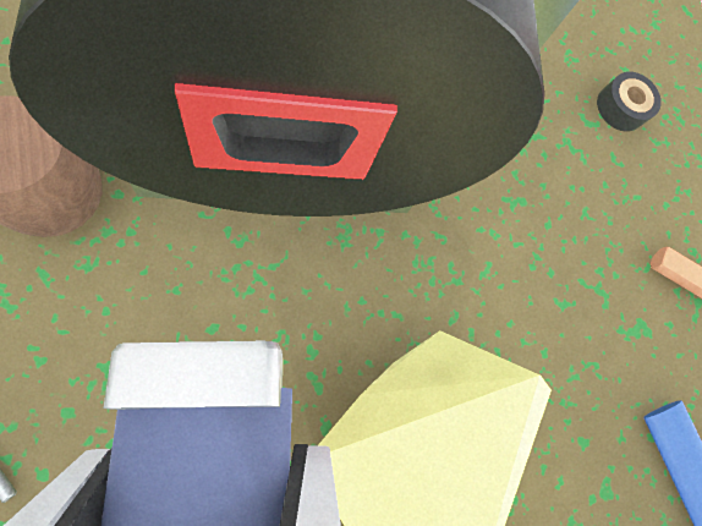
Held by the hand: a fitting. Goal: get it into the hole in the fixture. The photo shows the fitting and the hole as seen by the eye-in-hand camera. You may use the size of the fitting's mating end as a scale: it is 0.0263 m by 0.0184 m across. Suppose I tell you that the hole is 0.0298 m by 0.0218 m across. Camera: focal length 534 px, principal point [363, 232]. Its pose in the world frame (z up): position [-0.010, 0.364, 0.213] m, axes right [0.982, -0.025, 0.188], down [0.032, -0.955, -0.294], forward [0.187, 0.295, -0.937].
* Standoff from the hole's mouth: 45.2 mm
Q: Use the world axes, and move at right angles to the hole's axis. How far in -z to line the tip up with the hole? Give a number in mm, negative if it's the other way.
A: 11.1
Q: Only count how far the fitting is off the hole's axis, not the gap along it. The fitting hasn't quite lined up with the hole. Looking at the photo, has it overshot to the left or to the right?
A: It has overshot to the left.
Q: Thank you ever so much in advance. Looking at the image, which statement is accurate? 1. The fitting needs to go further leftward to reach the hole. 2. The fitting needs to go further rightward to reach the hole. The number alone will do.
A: 2
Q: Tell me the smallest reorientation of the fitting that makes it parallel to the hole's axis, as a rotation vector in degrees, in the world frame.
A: [3, 0, 0]
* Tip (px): [210, 350]
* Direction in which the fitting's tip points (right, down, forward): [-0.01, -0.94, 0.35]
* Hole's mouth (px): [285, 143]
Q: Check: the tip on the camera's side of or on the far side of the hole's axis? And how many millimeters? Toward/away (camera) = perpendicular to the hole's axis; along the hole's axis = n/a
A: 10.8 mm to the camera's side
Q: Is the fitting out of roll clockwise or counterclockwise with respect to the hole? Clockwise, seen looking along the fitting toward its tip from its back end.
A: Counterclockwise
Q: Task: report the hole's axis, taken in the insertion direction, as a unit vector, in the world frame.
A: [0.02, 1.00, 0.00]
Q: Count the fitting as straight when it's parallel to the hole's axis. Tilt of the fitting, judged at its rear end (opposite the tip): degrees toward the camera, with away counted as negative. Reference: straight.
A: 3.3°
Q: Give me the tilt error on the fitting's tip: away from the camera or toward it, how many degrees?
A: Away from the camera, 3.3°
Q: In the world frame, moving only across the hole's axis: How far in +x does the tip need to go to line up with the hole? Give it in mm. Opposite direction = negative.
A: 11.3
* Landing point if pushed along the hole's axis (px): [229, 112]
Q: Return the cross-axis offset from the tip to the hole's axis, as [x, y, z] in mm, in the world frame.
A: [11.3, -0.2, -11.1]
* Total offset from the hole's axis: 15.9 mm
